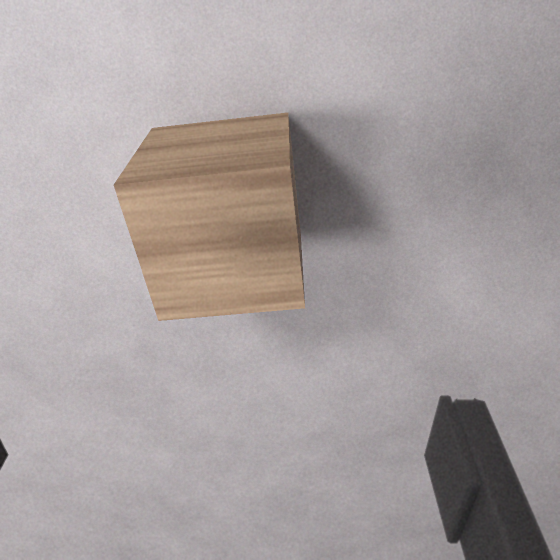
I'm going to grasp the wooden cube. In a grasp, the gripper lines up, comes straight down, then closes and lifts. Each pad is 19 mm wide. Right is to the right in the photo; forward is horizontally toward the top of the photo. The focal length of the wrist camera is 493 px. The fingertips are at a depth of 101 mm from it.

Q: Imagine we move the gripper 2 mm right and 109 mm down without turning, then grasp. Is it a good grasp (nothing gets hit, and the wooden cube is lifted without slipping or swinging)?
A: Yes
